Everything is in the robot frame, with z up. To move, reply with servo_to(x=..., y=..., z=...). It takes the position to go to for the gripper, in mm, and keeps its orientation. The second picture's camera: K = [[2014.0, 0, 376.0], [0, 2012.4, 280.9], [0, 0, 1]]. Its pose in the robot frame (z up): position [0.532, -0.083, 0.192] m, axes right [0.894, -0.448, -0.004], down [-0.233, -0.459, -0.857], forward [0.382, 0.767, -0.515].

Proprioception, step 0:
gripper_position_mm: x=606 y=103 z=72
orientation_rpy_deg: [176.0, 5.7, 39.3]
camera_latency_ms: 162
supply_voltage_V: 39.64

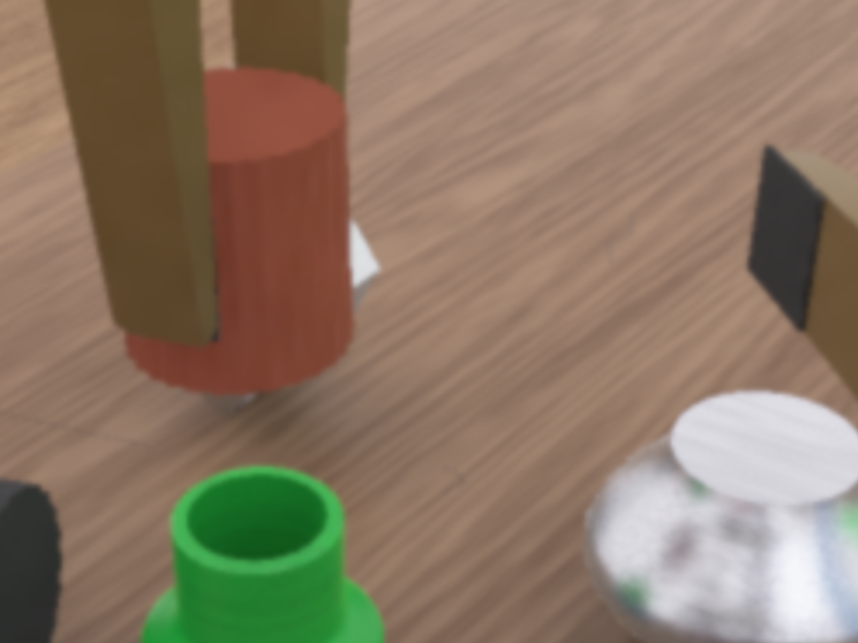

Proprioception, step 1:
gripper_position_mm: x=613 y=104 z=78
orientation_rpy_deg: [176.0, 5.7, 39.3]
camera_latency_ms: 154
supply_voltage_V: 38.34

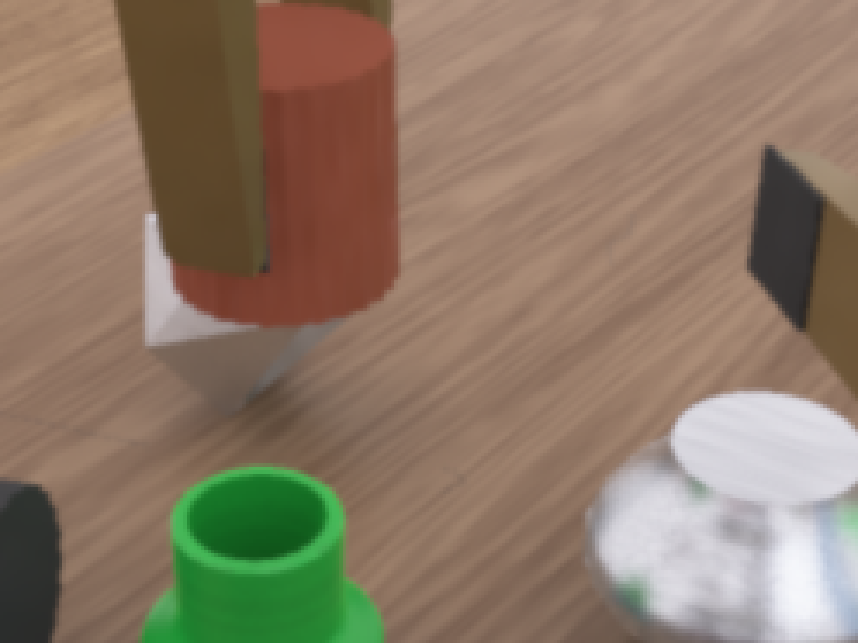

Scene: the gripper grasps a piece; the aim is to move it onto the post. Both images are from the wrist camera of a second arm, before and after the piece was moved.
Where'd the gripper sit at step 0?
x=606 y=103 z=72
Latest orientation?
[176.0, 5.7, 39.3]
